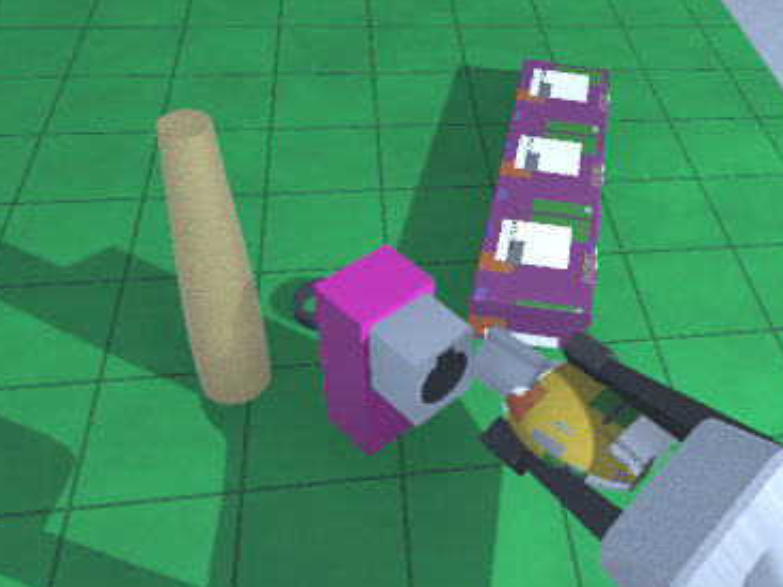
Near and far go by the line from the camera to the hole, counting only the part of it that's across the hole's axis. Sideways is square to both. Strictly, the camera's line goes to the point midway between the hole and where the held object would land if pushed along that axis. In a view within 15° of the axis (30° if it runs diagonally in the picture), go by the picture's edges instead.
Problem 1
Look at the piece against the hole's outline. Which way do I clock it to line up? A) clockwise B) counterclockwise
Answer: B
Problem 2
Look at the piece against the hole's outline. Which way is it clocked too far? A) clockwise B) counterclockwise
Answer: A
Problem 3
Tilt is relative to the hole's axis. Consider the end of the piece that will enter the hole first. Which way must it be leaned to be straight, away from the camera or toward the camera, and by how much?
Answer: Away from the camera, 2°
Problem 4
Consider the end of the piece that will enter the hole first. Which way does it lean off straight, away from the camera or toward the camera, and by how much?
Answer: Toward the camera, 2°
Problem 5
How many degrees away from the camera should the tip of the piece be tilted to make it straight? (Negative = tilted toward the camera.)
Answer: 2°
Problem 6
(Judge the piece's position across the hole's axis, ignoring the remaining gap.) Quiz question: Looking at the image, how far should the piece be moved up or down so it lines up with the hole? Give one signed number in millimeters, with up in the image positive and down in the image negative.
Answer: -14 mm
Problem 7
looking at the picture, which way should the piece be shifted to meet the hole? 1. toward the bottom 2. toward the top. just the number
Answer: 1
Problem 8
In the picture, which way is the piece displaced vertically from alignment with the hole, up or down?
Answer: Up
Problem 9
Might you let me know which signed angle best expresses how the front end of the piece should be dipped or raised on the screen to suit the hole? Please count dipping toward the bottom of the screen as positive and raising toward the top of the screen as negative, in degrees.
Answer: -4°
